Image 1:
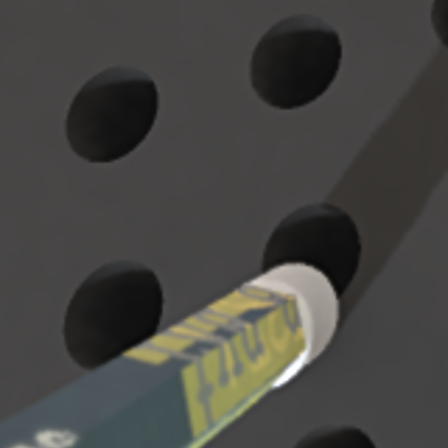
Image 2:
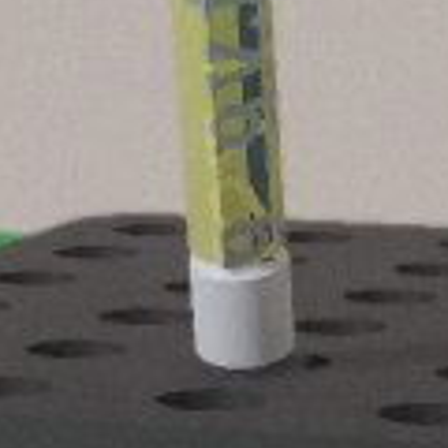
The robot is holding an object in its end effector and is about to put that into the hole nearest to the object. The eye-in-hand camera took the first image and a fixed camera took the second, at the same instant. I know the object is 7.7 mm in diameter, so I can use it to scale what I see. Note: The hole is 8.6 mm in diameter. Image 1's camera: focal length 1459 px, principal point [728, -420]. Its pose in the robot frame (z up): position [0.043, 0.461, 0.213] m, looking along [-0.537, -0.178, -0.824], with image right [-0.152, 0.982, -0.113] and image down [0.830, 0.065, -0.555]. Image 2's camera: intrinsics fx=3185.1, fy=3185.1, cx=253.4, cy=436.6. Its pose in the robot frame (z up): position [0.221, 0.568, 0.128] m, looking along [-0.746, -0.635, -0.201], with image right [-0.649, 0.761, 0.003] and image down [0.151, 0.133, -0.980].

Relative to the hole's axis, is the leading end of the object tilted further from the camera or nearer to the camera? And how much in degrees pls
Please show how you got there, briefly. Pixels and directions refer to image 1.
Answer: Leading end at [294, 312]
30 mm back along its center line: [159, 404]
If it were straight, that would be at [132, 248]
The difference has a component of 86.1 px nearer to the camera
At about 13.88 px/mm, that's 86.1 / 13.88 = 6.2 mm
Its tail end leans asin(6.2 / 30) = 12° that way, so its leading end points further from the camera
So: further, 12 degrees
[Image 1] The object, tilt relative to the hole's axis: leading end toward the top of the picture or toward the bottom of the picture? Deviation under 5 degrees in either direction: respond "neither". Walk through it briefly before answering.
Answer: Leading end at [294, 312]
30 mm back along its center line: [159, 404]
If it were straight, that would be at [132, 248]
The difference has a component of 130.9 px toward the bottom of the picture
At about 18.24 px/mm, that's 130.9 / 18.24 = 7.2 mm
Its tail end leans asin(7.2 / 30) = 14° that way, so its leading end points toward the top of the picture
So: up
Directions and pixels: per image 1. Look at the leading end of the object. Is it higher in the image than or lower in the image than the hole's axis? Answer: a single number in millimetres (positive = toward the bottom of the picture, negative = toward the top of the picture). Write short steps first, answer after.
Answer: Leading end at [294, 312], hole at [311, 256]
Gap along the axis ≈ 1.0 mm
Pushed straight in, it lands at [298, 314]
Its miss has a component of 57.3 px toward the bottom of the picture
Scale that way ≈ 13.56 px/mm
Offset = 57.3 / 13.56 = 4.2 mm
So: 4.2
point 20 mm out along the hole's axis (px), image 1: [217, 210]
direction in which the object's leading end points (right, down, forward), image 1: [0.00, 0.29, 0.96]
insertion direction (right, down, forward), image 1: [0.11, 0.55, 0.82]
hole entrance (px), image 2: [278, 361]
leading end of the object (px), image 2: [246, 355]
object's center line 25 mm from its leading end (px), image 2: [225, 62]
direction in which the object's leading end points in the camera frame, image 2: [0.06, 0.87, 0.49]
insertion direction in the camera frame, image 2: [0.00, 0.98, 0.20]
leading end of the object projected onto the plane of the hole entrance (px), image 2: [245, 368]
